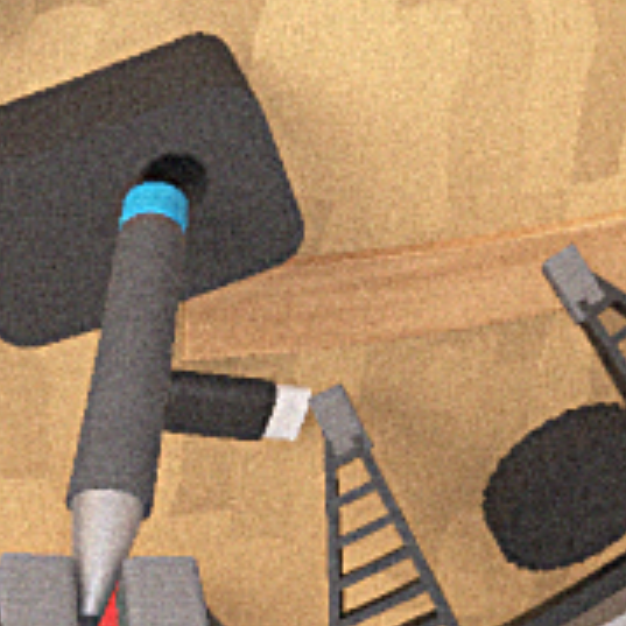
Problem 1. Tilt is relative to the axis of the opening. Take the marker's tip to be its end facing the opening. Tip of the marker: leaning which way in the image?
Right

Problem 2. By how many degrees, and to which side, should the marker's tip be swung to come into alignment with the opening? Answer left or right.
11 degrees, left

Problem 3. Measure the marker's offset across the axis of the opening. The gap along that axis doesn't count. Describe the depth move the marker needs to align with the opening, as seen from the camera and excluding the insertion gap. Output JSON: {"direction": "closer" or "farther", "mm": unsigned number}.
{"direction": "farther", "mm": 2}

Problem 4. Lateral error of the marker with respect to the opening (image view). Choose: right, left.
Left

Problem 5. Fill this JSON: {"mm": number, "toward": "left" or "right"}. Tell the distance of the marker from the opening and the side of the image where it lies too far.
{"mm": 4, "toward": "left"}

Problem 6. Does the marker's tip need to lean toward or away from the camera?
It needs to lean away from the camera.
